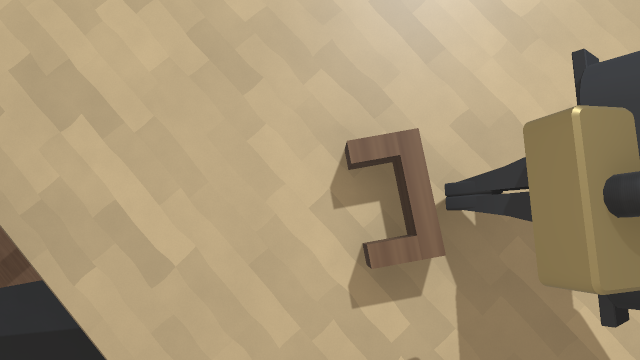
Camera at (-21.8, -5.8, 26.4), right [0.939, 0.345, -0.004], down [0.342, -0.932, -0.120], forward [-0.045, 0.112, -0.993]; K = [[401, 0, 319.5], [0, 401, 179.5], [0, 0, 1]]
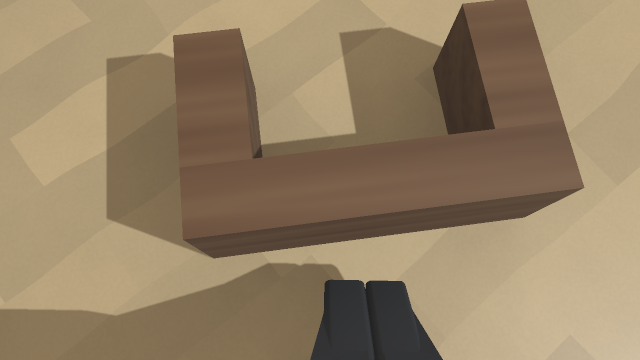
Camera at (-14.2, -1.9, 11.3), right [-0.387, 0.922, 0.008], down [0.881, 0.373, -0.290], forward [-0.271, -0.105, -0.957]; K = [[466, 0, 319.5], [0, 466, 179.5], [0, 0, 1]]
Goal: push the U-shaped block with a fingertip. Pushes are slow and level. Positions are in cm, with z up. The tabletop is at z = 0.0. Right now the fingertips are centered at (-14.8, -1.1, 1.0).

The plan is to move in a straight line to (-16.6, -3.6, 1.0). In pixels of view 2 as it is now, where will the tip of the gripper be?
(288, 189)

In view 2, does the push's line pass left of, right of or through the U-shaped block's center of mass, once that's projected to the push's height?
Left of it

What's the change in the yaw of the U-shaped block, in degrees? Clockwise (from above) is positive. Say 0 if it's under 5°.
20
